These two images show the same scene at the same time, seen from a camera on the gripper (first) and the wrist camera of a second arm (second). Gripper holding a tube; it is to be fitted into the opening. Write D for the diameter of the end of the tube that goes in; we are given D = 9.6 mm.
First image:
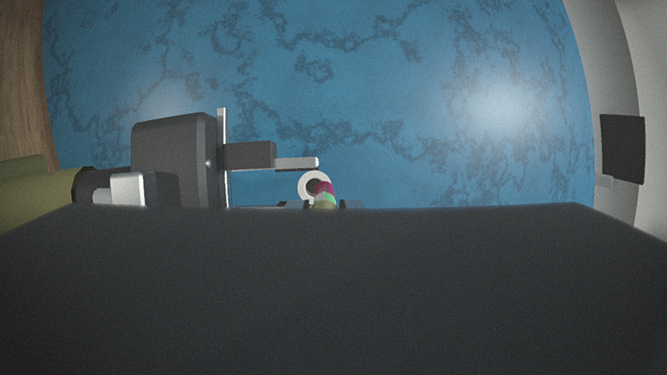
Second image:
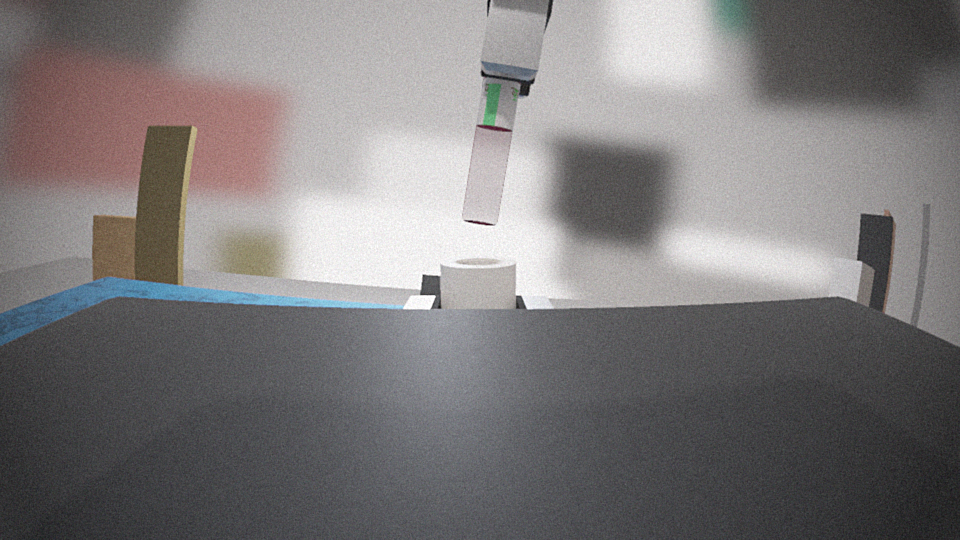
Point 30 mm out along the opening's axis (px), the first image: [316, 192]
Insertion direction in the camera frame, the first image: [-0.09, -0.07, 0.99]
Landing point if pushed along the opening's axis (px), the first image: [323, 187]
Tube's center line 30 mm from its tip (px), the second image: [497, 111]

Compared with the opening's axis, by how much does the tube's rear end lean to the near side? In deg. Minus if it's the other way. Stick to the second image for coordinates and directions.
4
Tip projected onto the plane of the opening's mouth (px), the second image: [479, 258]
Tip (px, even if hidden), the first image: [324, 189]
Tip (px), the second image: [479, 222]
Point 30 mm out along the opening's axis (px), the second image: [477, 142]

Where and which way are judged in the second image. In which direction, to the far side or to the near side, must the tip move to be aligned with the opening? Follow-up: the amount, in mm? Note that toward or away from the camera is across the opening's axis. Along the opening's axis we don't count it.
Near side, 4.9 mm

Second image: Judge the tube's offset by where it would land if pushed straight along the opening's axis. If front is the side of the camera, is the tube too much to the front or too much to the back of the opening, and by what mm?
Too much to the back, 4.9 mm.
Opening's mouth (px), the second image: [478, 261]
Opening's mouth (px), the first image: [314, 187]
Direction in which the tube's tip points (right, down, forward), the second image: [-0.16, 0.96, 0.25]
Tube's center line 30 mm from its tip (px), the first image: [324, 206]
